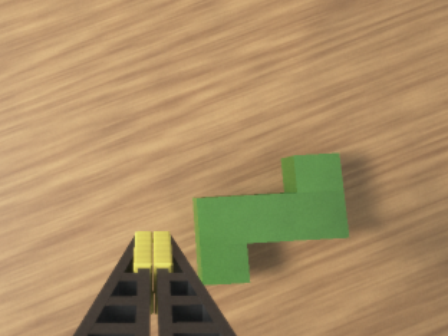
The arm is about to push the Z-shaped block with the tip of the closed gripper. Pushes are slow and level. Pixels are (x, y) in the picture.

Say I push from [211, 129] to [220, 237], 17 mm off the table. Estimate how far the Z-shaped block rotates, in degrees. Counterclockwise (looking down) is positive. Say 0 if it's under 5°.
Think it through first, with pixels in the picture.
In the picture, it goes mostly down.
The center of mass is at [266, 216].
The push's line passes left of the center of mass.
Pushing down, left of the center of mass, turns it counterclockwise.
Answer: 38
